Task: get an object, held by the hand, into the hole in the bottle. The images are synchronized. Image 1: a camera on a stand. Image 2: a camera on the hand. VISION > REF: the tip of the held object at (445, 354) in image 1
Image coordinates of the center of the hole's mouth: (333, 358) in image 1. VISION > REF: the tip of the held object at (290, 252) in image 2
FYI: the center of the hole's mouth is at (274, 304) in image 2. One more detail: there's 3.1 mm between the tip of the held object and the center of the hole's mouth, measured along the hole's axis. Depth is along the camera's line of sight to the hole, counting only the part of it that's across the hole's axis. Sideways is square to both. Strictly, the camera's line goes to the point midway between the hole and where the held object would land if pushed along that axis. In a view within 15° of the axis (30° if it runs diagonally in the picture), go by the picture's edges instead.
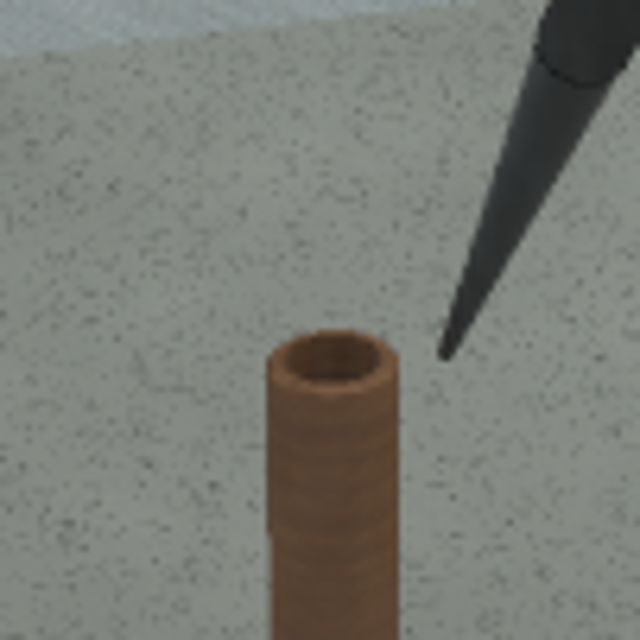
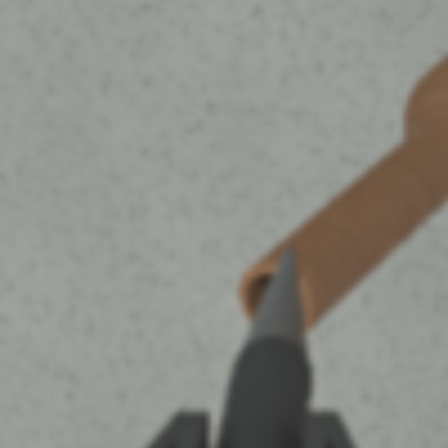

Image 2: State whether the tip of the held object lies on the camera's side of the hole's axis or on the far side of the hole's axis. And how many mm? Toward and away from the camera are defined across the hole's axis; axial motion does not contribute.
Camera's side, 10.6 mm
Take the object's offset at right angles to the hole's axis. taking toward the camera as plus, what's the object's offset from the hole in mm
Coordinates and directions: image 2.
+10.6 mm
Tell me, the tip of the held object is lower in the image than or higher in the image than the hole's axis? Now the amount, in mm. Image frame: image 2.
Higher, 3.8 mm
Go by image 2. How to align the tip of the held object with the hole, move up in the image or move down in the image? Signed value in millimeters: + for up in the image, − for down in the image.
-3.8
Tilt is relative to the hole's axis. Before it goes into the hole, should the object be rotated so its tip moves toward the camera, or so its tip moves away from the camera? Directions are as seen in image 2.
It should be rotated so its tip moves toward the camera.
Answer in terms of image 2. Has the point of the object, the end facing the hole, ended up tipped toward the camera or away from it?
Away from it
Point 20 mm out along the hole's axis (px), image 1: (332, 168)
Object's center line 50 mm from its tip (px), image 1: (580, 49)
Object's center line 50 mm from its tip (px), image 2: (272, 372)
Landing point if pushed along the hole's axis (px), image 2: (301, 243)
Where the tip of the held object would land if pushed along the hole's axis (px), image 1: (444, 383)
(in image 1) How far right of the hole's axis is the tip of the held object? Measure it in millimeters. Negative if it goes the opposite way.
10.1
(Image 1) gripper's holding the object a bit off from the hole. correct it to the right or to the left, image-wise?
to the left
